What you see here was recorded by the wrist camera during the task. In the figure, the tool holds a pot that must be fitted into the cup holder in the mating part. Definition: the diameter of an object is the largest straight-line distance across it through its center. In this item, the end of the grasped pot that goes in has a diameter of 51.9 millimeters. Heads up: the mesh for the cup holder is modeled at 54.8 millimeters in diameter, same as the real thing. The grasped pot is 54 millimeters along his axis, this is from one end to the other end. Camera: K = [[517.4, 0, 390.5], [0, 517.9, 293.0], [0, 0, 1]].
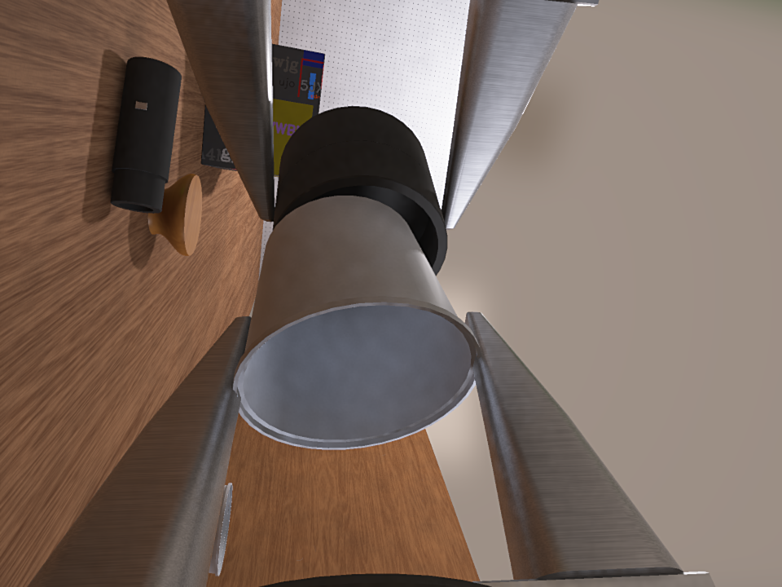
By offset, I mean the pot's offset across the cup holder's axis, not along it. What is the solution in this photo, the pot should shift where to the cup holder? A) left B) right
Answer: B

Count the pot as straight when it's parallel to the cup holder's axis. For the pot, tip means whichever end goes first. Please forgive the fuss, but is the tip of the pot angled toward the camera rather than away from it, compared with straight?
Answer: Yes

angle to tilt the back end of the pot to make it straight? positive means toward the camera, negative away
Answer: +1.8°

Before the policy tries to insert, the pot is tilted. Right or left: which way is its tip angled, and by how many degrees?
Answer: Left, 4.3 degrees

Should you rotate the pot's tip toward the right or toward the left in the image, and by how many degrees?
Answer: Toward the right, 4.3°
